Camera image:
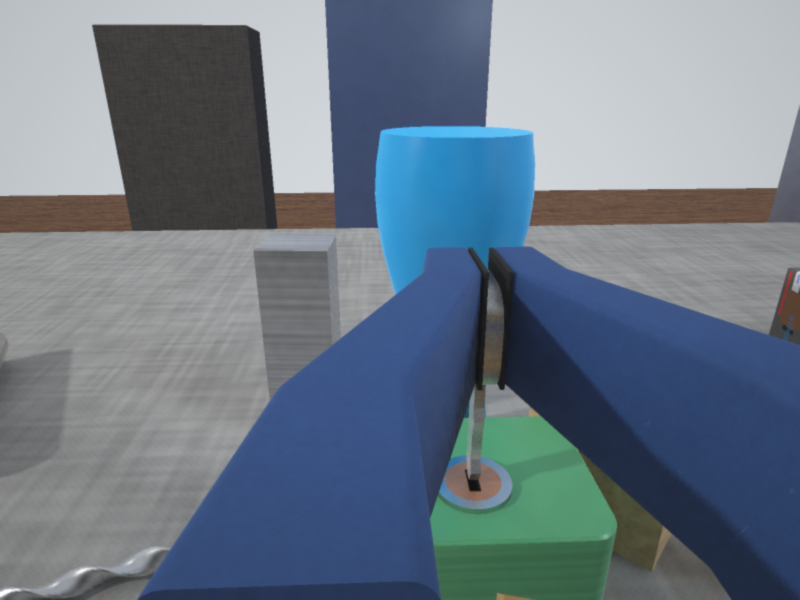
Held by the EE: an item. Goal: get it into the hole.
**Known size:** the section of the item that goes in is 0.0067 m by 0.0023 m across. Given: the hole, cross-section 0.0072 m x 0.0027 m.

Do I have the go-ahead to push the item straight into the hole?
Yes. It's lined up and straight, so push it straight in.
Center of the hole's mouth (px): (472, 480)
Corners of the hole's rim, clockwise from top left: (464, 469), (476, 469), (481, 491), (469, 491)
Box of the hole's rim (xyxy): [464, 469, 481, 491]
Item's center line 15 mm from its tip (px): (476, 420)
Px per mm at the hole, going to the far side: 3.0
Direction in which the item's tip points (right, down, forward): [0.00, 0.93, 0.37]
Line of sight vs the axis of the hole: 49 degrees
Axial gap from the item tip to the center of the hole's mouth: 1.1 mm
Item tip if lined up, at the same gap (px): (473, 476)
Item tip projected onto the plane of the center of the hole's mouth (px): (473, 480)
